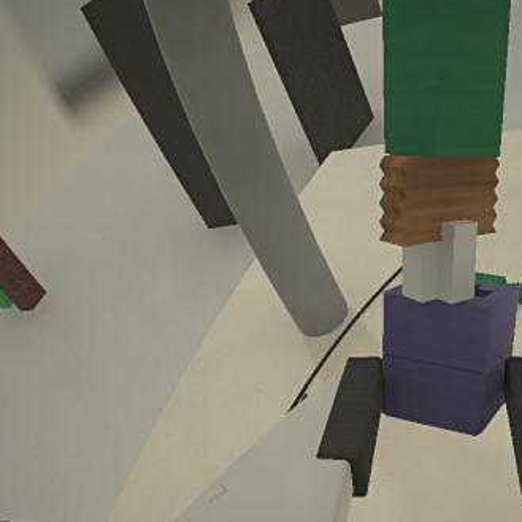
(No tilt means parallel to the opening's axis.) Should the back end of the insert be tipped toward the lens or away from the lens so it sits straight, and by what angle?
Away from the lens, 4°

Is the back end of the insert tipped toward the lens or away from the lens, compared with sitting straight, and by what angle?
Toward the lens, 4°

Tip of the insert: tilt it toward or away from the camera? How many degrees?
Toward, 4°

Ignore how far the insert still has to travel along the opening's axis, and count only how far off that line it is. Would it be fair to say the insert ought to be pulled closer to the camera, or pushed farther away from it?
pushed

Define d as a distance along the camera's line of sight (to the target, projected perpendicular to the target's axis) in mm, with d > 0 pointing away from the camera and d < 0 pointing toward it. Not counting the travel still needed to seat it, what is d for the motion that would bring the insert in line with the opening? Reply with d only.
7

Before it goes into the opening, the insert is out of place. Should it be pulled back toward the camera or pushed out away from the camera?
Pushed out

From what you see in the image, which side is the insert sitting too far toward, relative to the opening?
The left
